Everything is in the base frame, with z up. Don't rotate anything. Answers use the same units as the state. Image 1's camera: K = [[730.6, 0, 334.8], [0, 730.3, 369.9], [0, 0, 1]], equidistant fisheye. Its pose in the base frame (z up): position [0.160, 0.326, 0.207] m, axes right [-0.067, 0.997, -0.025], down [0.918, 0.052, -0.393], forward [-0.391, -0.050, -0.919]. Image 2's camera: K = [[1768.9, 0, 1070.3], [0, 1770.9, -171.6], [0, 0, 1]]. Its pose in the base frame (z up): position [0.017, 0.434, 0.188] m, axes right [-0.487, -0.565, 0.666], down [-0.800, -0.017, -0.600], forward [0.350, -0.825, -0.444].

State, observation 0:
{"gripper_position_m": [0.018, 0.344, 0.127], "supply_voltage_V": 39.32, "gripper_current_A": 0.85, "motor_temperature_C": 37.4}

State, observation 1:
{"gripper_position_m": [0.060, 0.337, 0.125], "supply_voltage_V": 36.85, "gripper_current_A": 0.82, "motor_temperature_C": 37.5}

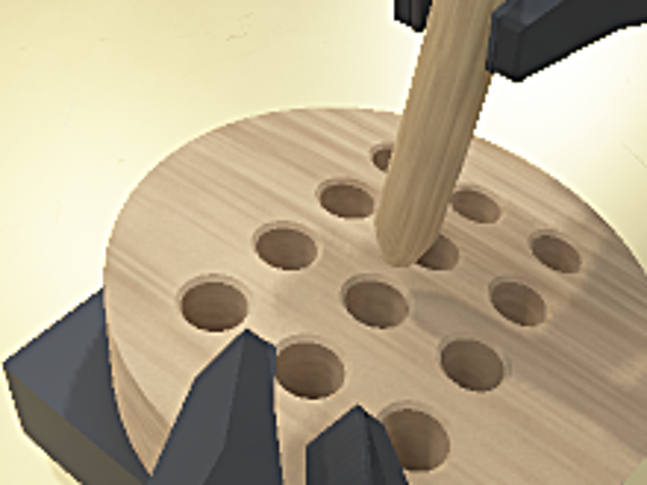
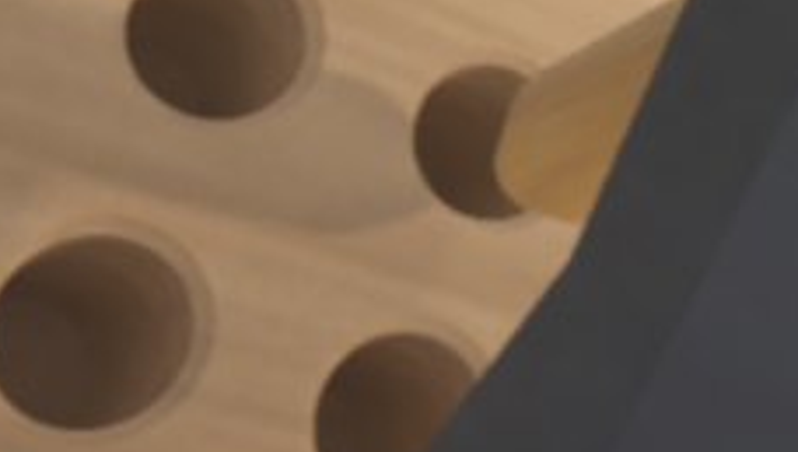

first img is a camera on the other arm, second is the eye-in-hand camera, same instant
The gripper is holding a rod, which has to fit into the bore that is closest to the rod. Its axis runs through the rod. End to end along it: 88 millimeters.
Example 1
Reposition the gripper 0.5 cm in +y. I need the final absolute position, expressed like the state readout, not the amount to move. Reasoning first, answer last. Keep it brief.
Now at [0.060, 0.337, 0.125]
Move by [0.000, 0.005, 0.000]
x: 0.060 + 0.000 = 0.060
y: 0.337 + 0.005 = 0.342
z: 0.125 + 0.000 = 0.125
Answer: [0.060, 0.342, 0.125]
